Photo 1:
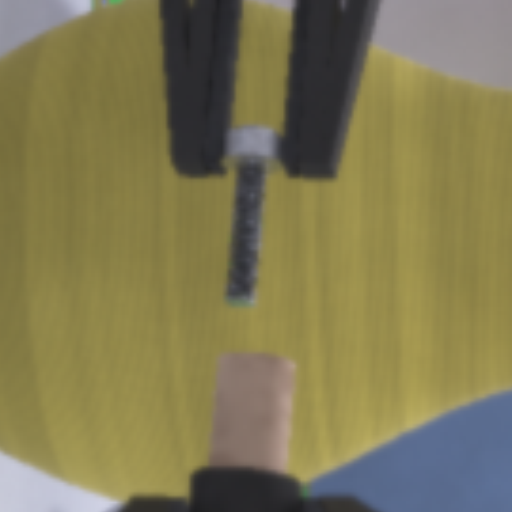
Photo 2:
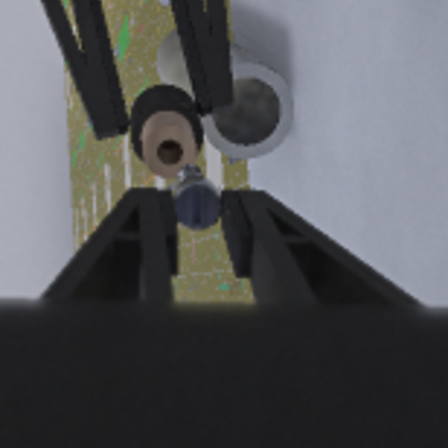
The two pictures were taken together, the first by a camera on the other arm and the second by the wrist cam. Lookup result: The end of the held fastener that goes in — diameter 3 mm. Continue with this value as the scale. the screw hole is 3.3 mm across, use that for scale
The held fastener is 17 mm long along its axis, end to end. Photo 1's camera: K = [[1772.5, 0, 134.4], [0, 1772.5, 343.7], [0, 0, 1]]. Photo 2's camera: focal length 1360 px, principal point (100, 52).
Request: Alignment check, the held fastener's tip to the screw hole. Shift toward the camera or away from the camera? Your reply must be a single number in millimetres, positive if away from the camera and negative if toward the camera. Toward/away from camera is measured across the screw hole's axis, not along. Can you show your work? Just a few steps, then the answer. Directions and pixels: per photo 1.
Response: Photo 1: tip at (239, 303), screw hole at (256, 362)
Photo 2: tip at (190, 174), screw hole at (170, 152)
Let g be the gap along the axis, d the offset away from photo 1's camera, and s the offset to the right in photo 1
s ≈ -2.0 mm
In photo 1 it looks 5.2 mm out along the axis: 0.97 g - 0.25 d = 5.2
In photo 2 it looks 3.1 mm out along the axis: 0.21 g + 0.98 d - 0.01 s = 3.1
Solving: g = 5.8 mm, d = 1.9 mm
=> -1.9
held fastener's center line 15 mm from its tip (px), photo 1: (253, 151)
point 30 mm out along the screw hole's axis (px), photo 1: (283, 56)
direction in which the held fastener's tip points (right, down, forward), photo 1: [-0.10, 0.97, -0.24]
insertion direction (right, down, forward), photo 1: [-0.10, 0.96, -0.25]
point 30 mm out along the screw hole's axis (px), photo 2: (180, 211)
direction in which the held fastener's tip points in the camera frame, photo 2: [0.01, -0.13, 0.99]
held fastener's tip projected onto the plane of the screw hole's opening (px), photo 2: (187, 164)
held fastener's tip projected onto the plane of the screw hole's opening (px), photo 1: (234, 365)
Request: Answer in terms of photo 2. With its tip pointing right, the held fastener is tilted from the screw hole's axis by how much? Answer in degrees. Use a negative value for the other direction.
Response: 0
